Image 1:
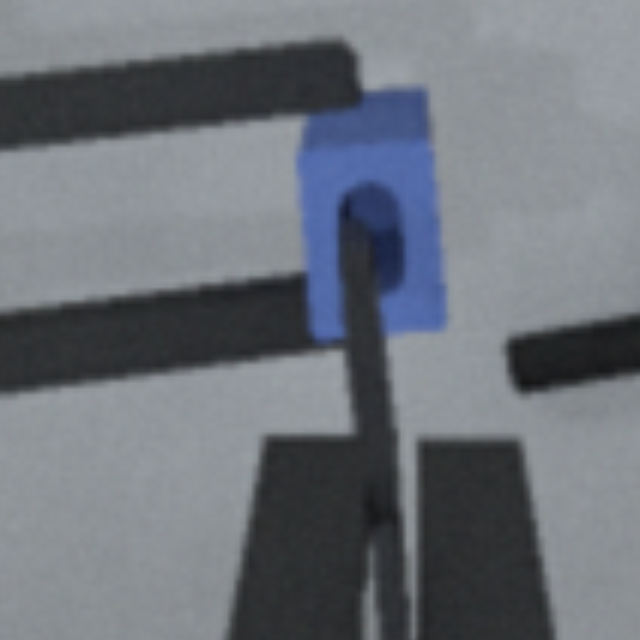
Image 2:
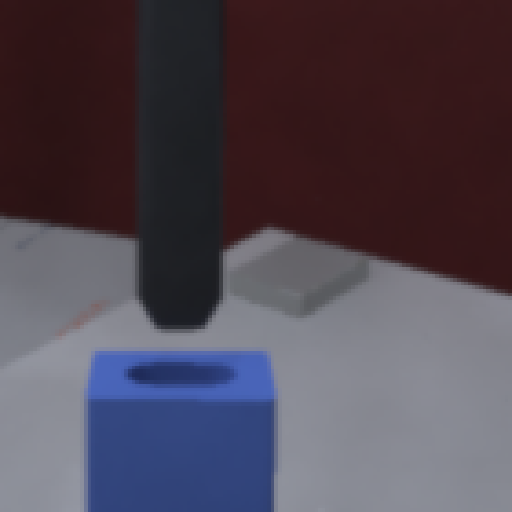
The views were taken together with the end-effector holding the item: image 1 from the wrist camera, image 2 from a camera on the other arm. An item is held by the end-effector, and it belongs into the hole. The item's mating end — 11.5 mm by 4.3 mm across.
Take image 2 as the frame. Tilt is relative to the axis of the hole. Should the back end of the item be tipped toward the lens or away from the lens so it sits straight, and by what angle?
Toward the lens, 3°
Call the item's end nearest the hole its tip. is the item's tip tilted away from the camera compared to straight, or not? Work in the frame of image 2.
no
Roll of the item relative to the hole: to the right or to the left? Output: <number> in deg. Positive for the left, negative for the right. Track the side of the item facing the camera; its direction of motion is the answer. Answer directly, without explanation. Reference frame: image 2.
-2
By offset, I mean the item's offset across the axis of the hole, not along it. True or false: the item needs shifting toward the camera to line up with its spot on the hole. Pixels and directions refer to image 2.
False
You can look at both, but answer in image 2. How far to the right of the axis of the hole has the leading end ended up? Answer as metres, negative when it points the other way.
0.000
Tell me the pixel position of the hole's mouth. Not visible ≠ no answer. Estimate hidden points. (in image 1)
(372,240)
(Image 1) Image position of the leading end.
(356,254)
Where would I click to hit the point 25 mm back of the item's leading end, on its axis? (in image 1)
(362,309)
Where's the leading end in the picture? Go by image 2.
(180,327)
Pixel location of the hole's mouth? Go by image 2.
(181,373)
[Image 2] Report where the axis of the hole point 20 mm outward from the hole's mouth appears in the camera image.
(181,232)
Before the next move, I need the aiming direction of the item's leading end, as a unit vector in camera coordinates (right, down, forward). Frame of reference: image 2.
[-0.01, 0.99, 0.12]
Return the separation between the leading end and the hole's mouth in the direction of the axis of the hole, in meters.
0.007
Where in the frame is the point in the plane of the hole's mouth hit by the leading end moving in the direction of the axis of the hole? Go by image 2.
(179,379)
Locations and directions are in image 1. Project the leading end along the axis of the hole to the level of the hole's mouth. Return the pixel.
(357,240)
